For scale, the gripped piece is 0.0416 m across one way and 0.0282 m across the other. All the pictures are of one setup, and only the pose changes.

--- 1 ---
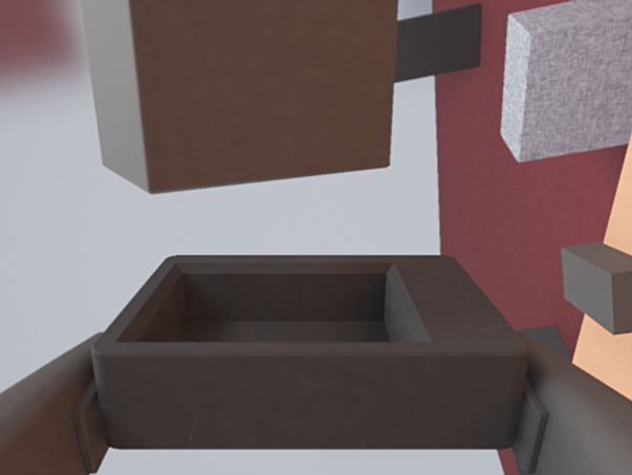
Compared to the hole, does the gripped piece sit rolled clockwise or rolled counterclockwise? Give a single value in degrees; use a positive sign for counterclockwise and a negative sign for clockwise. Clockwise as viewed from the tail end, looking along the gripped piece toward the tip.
+33

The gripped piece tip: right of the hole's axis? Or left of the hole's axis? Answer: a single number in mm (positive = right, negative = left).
-6

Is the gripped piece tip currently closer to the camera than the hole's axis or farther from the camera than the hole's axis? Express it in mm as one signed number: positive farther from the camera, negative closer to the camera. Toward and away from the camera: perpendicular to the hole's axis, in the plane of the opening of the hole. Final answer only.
-3
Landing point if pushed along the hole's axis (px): [251, 303]
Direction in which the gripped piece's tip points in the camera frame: [0.00, 0.95, 0.32]

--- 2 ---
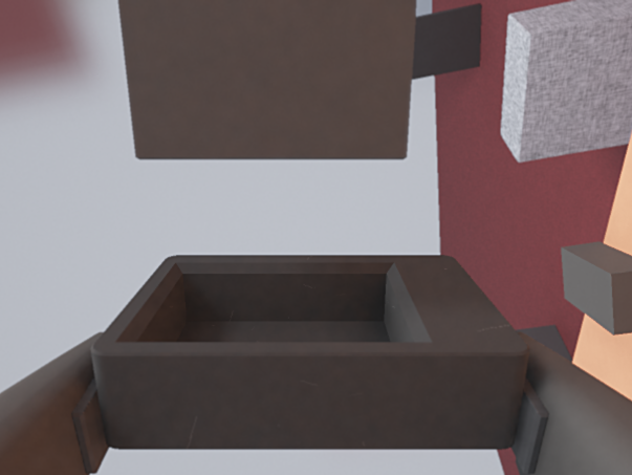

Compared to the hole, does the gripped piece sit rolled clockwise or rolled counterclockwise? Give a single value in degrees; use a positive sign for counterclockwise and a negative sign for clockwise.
0

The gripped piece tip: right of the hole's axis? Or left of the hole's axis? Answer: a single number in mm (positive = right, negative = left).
0

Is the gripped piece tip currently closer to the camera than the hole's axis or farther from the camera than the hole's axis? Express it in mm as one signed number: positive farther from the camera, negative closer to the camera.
0
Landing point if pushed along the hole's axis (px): [280, 295]
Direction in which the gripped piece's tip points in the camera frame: [0.00, 0.95, 0.32]

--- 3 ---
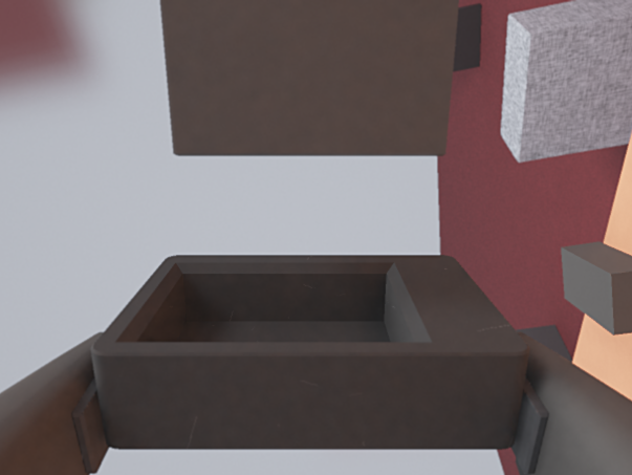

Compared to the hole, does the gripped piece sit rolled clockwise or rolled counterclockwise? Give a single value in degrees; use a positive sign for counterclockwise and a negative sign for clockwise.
-1

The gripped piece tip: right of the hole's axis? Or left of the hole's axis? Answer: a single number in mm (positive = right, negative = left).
+6

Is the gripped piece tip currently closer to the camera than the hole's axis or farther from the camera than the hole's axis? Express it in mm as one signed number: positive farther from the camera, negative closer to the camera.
0
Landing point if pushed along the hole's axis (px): [310, 295]
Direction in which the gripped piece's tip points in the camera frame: [0.00, 0.95, 0.32]

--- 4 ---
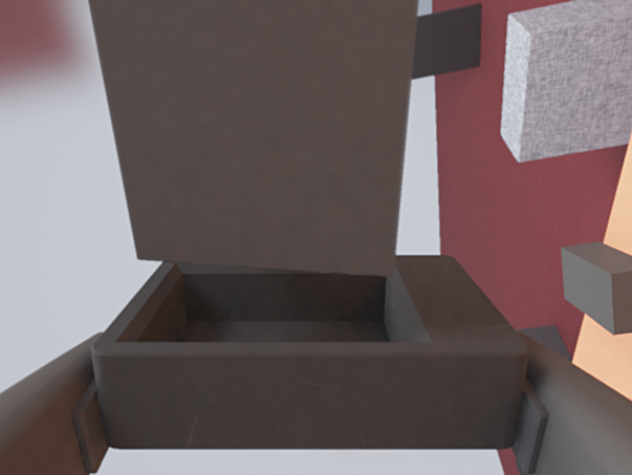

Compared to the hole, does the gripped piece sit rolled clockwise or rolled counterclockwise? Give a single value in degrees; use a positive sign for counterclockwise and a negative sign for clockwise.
-8

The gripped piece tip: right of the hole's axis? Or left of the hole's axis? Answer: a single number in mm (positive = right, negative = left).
0

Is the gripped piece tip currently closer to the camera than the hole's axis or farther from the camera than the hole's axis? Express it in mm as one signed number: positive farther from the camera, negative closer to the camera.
-3
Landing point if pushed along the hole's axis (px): [279, 301]
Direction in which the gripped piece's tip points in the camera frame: [0.00, 0.88, 0.47]

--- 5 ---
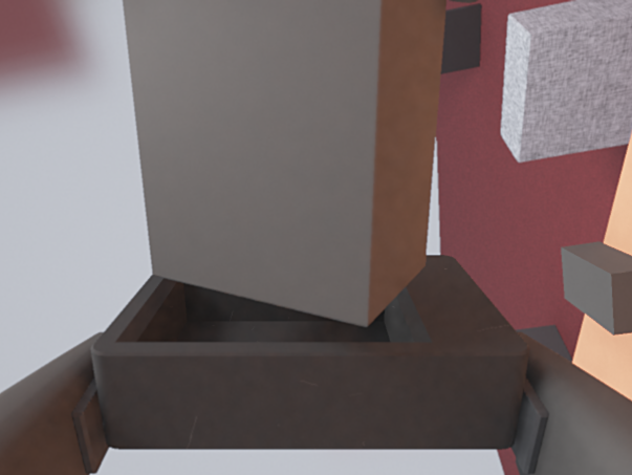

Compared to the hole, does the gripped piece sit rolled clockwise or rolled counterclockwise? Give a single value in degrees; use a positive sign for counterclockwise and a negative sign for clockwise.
-29

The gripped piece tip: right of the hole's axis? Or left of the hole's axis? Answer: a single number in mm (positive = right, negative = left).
+2

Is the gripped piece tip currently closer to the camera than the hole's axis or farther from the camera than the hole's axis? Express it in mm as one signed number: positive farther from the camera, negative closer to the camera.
-6
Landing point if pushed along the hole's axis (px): [292, 306]
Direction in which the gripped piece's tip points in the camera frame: [0.00, 0.95, 0.32]

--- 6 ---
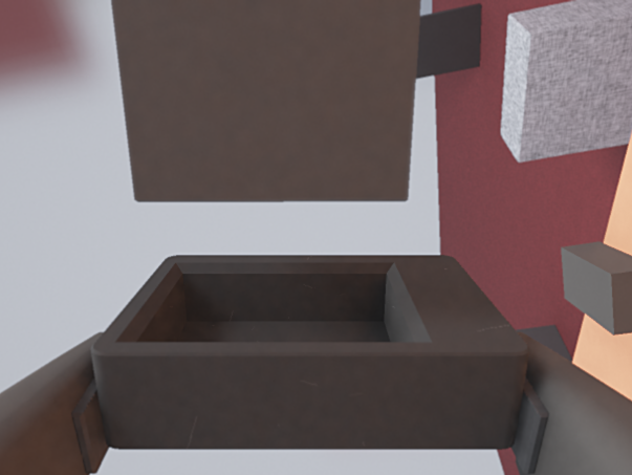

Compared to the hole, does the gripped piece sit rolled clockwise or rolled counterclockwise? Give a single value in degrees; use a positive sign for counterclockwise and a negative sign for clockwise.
0

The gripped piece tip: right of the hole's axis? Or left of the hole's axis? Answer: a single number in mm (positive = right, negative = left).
0

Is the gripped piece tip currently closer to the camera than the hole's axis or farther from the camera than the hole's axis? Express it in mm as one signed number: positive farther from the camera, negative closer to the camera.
-3
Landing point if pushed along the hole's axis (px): [279, 300]
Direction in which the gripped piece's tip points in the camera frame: [0.00, 0.95, 0.32]

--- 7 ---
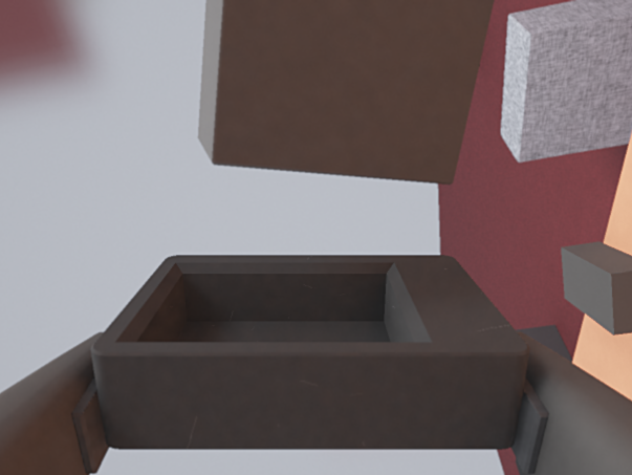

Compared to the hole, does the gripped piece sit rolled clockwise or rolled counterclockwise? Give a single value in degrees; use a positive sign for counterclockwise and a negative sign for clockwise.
+16

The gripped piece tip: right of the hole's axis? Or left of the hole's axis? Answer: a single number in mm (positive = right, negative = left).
+7

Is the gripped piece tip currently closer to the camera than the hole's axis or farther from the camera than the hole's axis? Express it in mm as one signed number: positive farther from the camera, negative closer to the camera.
+3
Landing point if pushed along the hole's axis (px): [315, 289]
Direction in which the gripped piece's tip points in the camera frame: [-0.13, 0.94, 0.31]

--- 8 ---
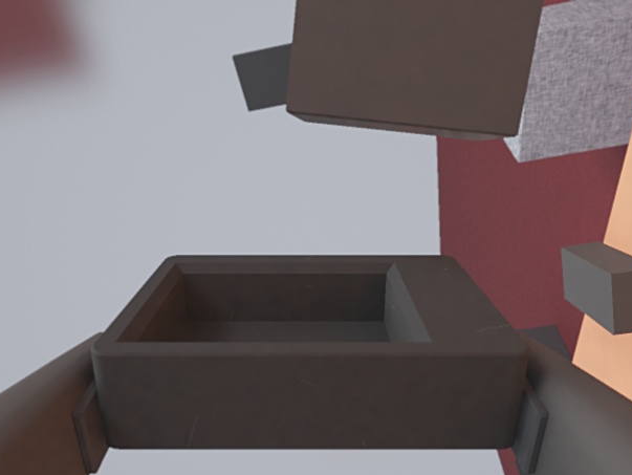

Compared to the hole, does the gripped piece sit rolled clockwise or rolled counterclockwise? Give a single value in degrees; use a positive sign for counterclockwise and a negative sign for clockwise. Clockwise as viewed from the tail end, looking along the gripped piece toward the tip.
-6

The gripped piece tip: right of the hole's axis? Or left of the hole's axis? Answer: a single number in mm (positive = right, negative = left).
+23

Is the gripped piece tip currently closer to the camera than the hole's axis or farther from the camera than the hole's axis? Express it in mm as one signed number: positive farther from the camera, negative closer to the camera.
+16
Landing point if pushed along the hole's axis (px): [386, 268]
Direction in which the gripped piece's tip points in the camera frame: [-0.11, 0.97, 0.21]
